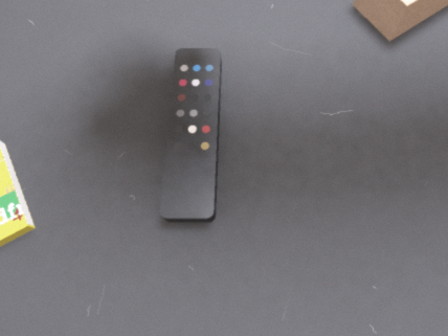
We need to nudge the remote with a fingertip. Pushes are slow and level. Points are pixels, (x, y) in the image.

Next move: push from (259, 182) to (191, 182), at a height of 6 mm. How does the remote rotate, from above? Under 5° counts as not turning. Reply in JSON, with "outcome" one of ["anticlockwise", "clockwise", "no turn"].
{"outcome": "clockwise"}
